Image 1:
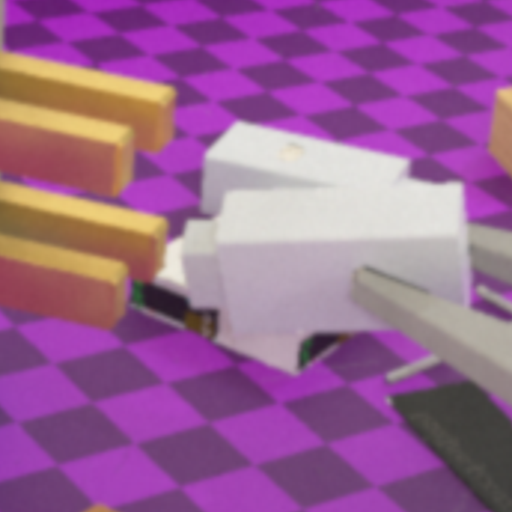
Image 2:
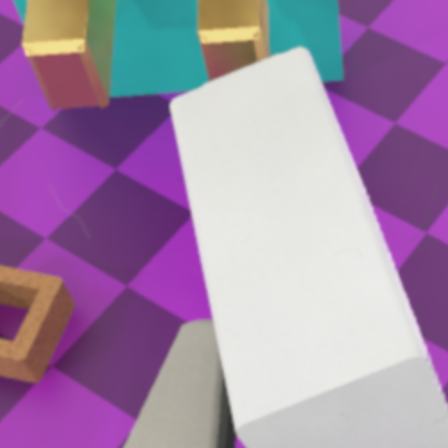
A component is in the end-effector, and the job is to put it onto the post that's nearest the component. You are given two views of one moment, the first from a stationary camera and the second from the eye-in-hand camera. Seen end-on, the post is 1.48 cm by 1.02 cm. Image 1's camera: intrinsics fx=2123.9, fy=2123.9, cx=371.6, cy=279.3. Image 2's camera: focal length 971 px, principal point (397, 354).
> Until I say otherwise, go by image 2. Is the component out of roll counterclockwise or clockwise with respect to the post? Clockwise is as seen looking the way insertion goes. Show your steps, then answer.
Across its leading end, its midline runs from (223, 130) to (303, 97)
Matched to the post, that would run from (220, 122) to (305, 105)
So it's rolled about 13° counterclockwise
Answer: Counterclockwise

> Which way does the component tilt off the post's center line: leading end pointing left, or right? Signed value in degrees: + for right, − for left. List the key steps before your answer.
Leading end at (263, 113)
50 mm back along its center line: (328, 326)
If it were straight, that would be at (272, 375)
The difference has a component of 54.1 px right
At about 7.24 px/mm, that's 54.1 / 7.24 = 7.5 mm
Its back end leans asin(7.5 / 50) = 9° that way, so its leading end points left
Answer: -9

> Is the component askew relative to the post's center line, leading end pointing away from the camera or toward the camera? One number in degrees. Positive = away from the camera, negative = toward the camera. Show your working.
If it were straight, the component would be seen about 46° from end-on
It's seen about 35° from end-on
Its back end leans 46 - 35 = 11° toward the camera, so its leading end points away from the camera
Answer: 11

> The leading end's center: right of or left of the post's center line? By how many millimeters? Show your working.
Leading end at (263, 113), post at (236, 69)
Gap along the axis ≈ 6.7 mm
Pushed straight on, it lands at (262, 84)
Its miss has a component of 25.7 px right
Scale that way ≈ 5.98 px/mm
Offset = 25.7 / 5.98 = 4.3 mm
Answer: 4.3 mm right

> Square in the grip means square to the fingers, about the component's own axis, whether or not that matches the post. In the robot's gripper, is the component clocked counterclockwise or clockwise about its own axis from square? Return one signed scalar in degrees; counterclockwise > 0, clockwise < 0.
16

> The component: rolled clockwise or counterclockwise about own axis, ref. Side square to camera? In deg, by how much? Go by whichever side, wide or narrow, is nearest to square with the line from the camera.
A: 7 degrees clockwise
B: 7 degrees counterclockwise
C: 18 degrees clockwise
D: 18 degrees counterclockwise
B

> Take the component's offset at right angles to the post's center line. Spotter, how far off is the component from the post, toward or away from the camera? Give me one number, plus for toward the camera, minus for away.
-3.5 mm

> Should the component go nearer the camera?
Yes
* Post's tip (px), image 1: (161, 251)
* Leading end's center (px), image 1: (189, 264)
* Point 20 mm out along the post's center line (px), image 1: (233, 268)
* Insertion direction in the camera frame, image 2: [-0.09, -0.87, 0.49]
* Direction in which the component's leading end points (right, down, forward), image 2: [-0.26, -0.73, 0.63]
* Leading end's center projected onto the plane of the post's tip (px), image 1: (165, 258)

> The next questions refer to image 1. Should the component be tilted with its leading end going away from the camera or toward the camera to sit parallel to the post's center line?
Away

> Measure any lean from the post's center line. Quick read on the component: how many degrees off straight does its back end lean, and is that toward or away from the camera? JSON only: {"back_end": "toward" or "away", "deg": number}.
{"back_end": "away", "deg": 4}
